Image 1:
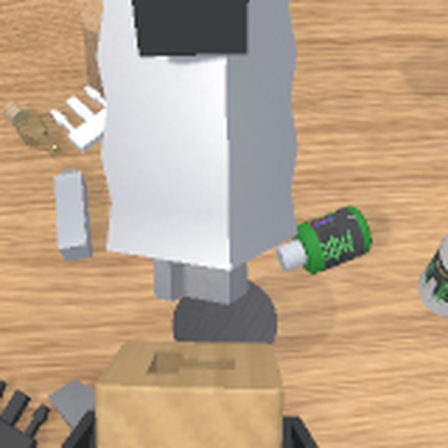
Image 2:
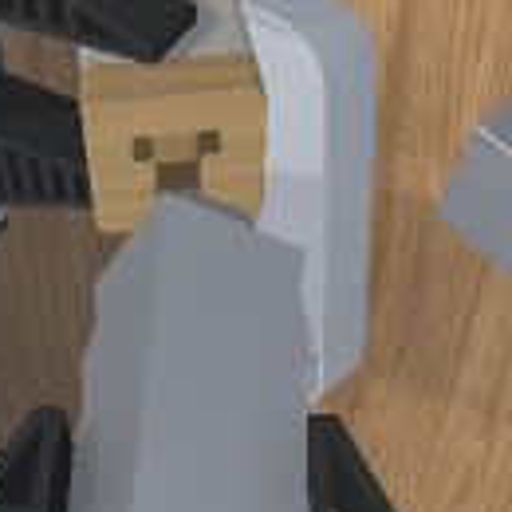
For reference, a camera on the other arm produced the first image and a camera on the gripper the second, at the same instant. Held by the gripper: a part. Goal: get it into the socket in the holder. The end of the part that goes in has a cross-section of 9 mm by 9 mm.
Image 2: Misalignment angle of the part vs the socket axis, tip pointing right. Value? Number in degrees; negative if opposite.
+9.3
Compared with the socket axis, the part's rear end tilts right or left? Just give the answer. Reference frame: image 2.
Left
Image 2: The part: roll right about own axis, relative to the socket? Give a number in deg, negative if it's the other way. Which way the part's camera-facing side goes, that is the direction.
+29.8
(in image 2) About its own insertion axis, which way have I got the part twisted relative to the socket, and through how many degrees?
Clockwise, through 29.8 degrees.
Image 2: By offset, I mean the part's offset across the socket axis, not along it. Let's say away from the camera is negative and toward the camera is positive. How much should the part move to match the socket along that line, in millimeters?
+2 mm
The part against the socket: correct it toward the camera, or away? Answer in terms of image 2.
toward the camera
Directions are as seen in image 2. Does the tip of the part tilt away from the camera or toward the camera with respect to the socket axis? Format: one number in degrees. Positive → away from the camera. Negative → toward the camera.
+2.2
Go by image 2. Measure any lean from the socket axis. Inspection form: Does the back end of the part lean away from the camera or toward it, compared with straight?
The back end leans 2.2° toward the camera.
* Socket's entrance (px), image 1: [193, 362]
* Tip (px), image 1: [206, 294]
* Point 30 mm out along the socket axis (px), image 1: [194, 113]
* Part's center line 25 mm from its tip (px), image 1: [201, 85]
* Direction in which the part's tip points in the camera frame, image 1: [0.03, 0.97, 0.23]
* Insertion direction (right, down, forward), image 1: [0.00, 1.00, 0.06]
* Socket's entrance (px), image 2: [177, 166]
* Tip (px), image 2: [200, 224]
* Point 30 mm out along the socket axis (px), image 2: [211, 380]
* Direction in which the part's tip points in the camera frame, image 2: [0.05, -0.65, 0.75]
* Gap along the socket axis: 8 mm
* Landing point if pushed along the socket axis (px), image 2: [191, 174]
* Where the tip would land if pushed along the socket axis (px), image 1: [206, 358]
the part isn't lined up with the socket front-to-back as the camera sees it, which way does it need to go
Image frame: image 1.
forward, toward the camera
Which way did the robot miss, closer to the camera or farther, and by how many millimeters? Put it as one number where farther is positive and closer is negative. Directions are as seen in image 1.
+2 mm
